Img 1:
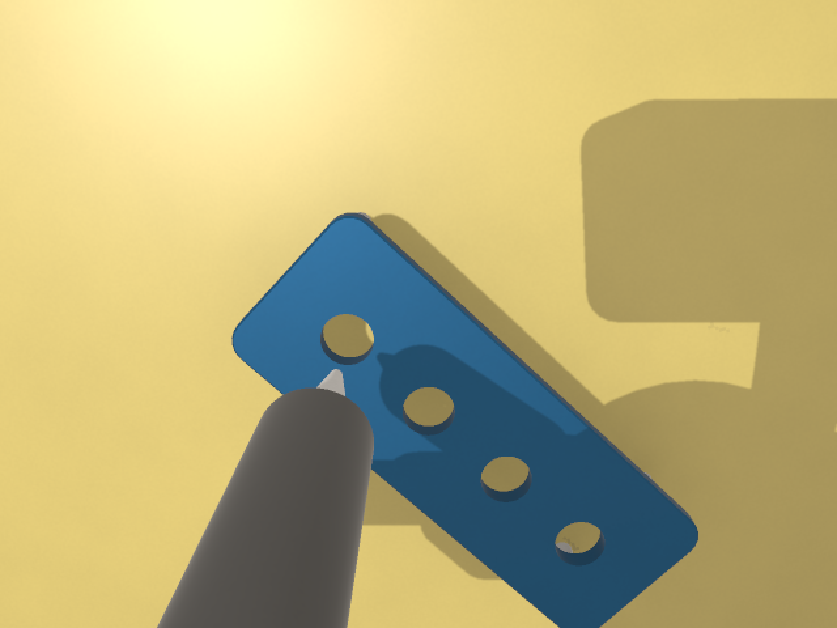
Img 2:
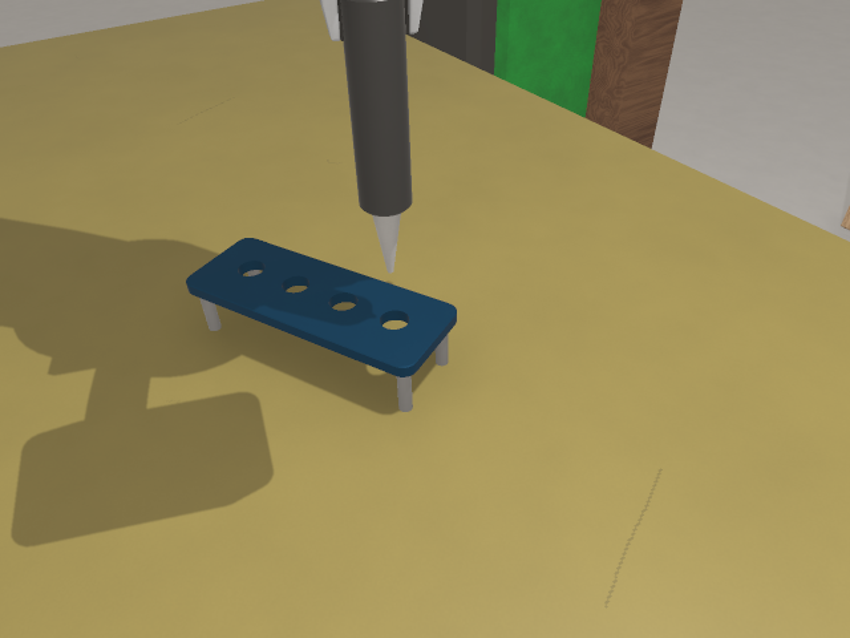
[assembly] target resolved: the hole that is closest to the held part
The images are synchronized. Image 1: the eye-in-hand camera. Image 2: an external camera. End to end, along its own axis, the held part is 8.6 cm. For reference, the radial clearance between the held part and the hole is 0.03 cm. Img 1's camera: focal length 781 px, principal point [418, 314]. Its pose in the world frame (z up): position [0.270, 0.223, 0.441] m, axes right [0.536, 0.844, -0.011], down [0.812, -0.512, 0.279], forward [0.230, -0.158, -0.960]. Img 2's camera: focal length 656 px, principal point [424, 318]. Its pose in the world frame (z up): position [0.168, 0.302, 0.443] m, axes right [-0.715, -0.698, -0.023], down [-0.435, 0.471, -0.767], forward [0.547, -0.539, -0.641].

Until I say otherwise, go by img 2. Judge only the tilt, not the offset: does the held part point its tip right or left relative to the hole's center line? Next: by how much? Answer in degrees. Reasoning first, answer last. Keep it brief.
Tip at [390, 271]
50 mm back along its center line: [380, 127]
If it were straight, that would be at [380, 127]
The difference has a component of 0.2 px right
At about 3.53 px/mm, that's 0.2 / 3.53 = 0.1 mm
Its back end leans asin(0.1 / 50) = 0° that way
Final answer: 0°
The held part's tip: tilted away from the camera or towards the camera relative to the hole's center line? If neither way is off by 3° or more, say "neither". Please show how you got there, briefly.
If it were straight, the held part would be seen about 54° from end-on
It's seen about 55° from end-on
Its back end leans 55 - 54 = 1° away from the camera, so its tip points towards the camera
Final answer: neither
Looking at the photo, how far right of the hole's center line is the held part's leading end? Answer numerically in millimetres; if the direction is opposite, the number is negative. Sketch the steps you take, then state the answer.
Tip at [390, 271], hole at [394, 319]
Gap along the axis ≈ 21.7 mm
Pushed straight in, it lands at [394, 321]
Its miss has a component of 0.6 px left
Scale that way ≈ 2.83 px/mm
Offset = 0.6 / 2.83 = 0.2 mm
Final answer: -0.2
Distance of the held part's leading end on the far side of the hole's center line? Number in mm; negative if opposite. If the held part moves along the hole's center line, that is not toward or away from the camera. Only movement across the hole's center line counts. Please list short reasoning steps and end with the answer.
Img 2: tip at [390, 271], hole at [394, 319]
Img 1: tip at [336, 374], hole at [347, 339]
Let g be the gap along the axis, d the offset away from img 2's camera, and s the offset to the right in img 2
s ≈ -0.2 mm
In img 2 it looks 16.1 mm out along the axis: 0.77 g + 0.64 d = 16.1
In img 1 it looks 6.2 mm out along the axis: 0.33 g + 0.93 d + 0.15 s = 6.2
Solving: g = 21.8 mm, d = -1.0 mm
Final answer: -1.0
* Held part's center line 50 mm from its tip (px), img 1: [284, 540]
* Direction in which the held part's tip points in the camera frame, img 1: [0.01, -0.29, 0.96]
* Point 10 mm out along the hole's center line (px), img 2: [392, 297]
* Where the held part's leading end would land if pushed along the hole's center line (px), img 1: [348, 335]
